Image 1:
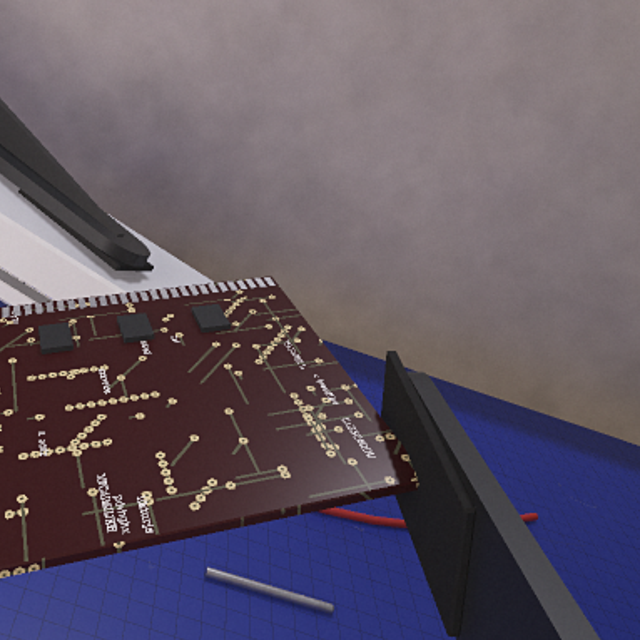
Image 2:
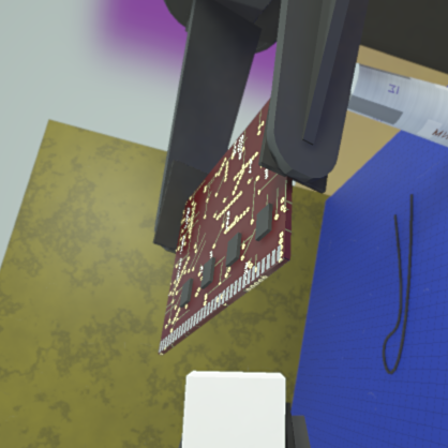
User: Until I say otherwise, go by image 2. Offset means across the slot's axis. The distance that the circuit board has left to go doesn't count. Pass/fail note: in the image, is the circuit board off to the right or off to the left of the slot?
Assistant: Off to the left
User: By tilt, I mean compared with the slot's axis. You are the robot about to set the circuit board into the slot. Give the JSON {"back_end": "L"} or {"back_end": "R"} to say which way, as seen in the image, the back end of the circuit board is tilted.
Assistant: {"back_end": "R"}
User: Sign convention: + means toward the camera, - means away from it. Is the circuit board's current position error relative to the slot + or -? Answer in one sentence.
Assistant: The error is -.
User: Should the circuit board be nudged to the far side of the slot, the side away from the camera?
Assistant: No
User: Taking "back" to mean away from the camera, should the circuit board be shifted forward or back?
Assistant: forward
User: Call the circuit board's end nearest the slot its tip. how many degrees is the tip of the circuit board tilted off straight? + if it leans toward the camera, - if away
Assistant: +16°
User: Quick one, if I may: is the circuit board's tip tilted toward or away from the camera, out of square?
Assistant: Toward
